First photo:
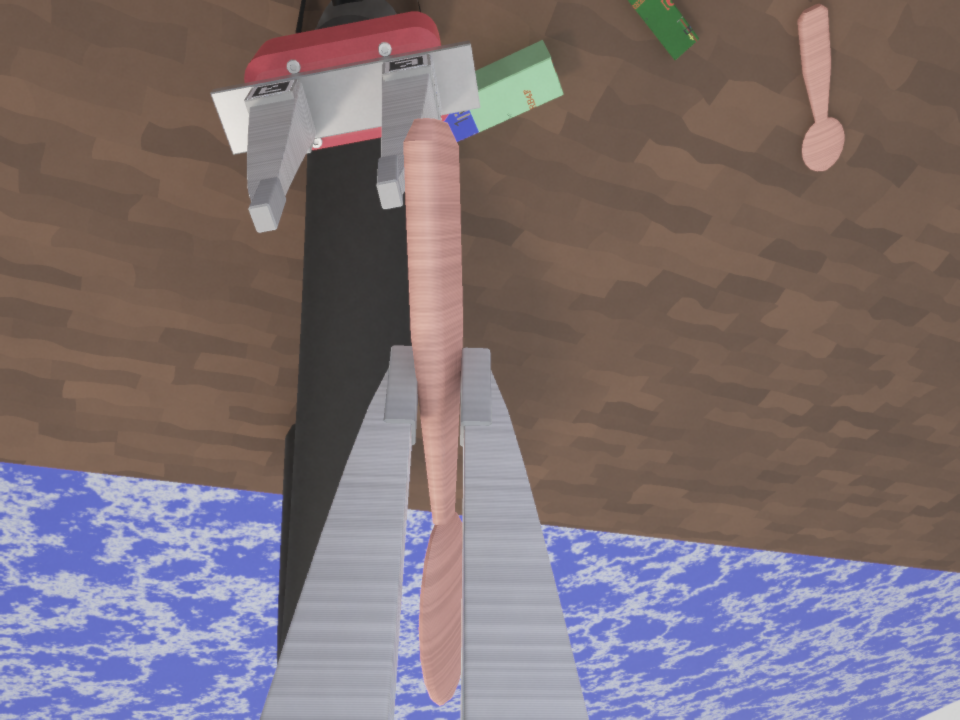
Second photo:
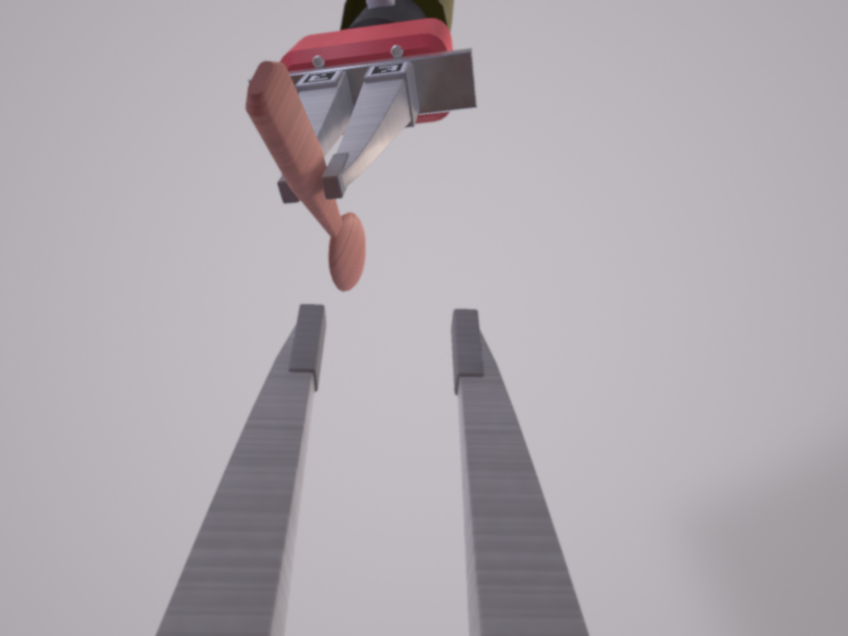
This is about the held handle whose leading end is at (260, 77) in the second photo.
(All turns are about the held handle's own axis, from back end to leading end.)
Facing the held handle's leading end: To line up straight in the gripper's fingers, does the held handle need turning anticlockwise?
Yes
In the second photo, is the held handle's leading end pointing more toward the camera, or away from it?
Toward
